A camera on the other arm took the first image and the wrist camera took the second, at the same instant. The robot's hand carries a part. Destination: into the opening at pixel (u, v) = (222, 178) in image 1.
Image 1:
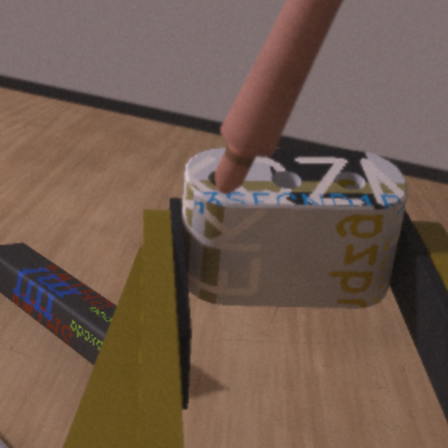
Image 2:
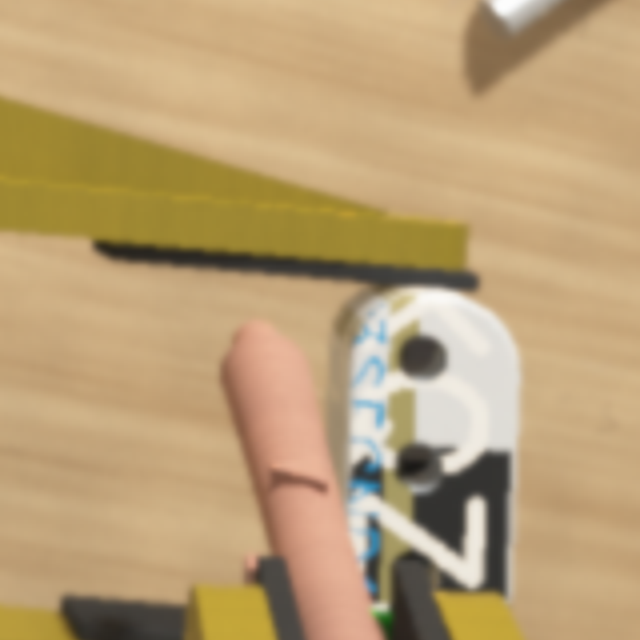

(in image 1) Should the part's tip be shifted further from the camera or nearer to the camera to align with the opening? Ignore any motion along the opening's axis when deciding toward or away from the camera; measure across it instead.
Further
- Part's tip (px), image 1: (222, 189)
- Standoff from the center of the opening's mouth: 10.5 mm
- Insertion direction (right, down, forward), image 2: [0.14, 0.01, 0.99]
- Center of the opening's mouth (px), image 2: (422, 358)
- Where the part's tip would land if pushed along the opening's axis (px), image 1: (217, 248)
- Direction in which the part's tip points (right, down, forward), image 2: [0.08, -0.31, 0.95]
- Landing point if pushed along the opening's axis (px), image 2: (245, 320)
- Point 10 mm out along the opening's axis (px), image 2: (438, 371)
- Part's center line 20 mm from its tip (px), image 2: (281, 436)
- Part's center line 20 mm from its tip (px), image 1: (281, 68)

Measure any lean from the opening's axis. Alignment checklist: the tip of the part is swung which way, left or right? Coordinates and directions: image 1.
left

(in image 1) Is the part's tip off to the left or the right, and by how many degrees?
The left, 17.8°
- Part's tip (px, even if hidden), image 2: (253, 332)

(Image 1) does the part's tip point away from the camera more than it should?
no

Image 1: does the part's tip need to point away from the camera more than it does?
yes
